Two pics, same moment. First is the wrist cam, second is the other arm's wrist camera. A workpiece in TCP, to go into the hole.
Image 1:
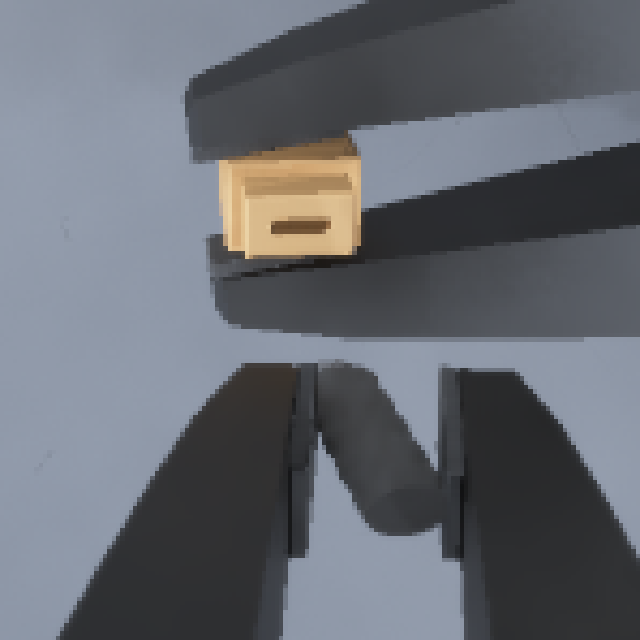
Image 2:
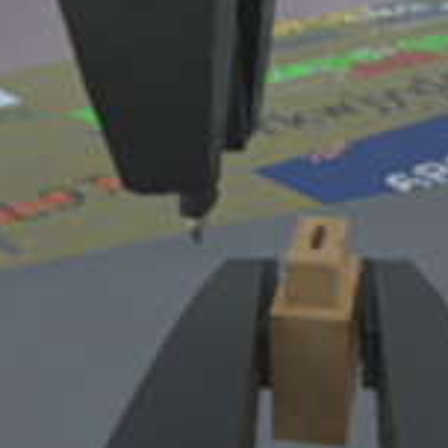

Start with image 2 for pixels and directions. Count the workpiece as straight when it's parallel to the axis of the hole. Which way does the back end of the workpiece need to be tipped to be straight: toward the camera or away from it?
The back end needs to be tipped away from the camera.
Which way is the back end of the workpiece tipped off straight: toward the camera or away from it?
The back end is tipped toward the camera.
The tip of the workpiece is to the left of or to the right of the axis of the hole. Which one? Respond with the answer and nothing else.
Left
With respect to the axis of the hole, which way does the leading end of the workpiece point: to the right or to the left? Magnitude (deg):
Right, 1 deg
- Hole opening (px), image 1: (301, 226)
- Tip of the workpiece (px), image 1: (324, 365)
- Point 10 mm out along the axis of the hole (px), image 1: (312, 264)
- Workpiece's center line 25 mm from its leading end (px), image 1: (399, 492)
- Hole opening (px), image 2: (317, 236)
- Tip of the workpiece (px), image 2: (200, 235)
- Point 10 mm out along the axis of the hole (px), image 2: (318, 161)
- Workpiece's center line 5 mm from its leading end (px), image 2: (198, 200)
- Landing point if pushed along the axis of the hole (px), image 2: (200, 238)
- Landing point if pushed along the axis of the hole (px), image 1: (324, 363)
